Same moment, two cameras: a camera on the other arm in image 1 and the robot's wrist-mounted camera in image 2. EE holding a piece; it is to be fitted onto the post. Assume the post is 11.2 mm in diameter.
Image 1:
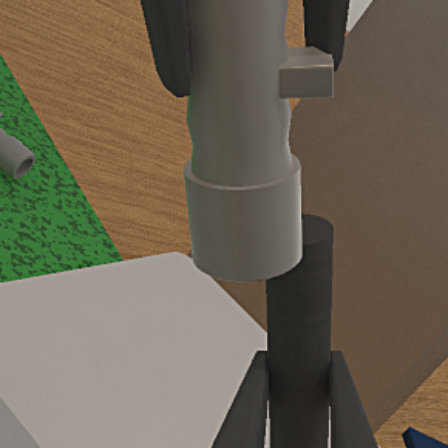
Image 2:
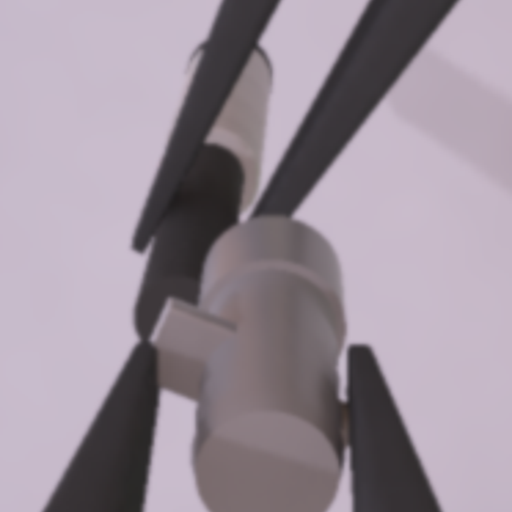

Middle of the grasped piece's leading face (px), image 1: [247, 255]
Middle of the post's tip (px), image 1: [299, 228]
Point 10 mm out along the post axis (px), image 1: [299, 170]
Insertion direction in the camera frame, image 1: [-0.01, 0.82, 0.57]
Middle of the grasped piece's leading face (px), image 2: [272, 280]
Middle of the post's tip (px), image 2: [178, 319]
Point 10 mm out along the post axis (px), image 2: [171, 352]
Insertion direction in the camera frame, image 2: [0.04, -0.40, 0.91]
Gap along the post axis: 0 mm
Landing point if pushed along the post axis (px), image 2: [272, 279]
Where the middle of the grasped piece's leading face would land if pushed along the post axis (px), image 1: [247, 257]

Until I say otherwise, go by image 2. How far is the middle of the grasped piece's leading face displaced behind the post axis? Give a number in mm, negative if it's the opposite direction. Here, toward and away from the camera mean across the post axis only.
-7

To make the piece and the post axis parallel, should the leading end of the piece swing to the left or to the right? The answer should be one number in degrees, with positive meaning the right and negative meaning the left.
1

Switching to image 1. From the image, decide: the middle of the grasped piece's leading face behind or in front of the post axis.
In front
